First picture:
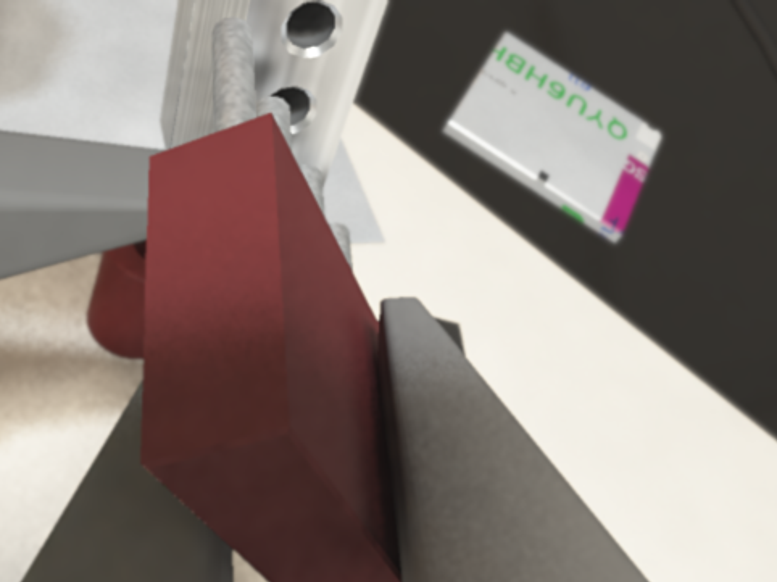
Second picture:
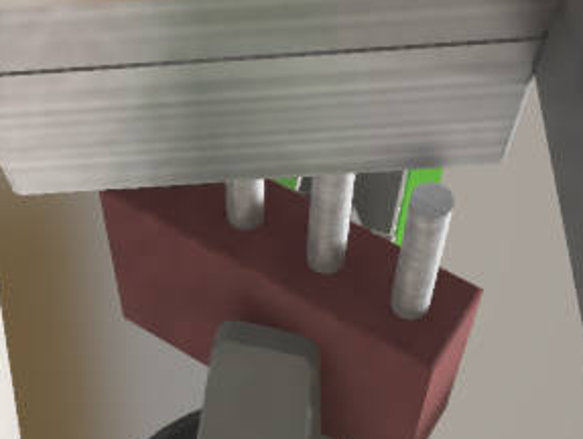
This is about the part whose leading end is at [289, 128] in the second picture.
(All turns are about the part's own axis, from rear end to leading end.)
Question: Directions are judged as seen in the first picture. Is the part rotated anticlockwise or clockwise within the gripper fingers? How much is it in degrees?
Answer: 18.5 degrees anticlockwise

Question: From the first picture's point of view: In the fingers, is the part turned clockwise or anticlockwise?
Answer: Anticlockwise

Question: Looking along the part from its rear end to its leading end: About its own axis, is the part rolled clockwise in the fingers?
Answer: No
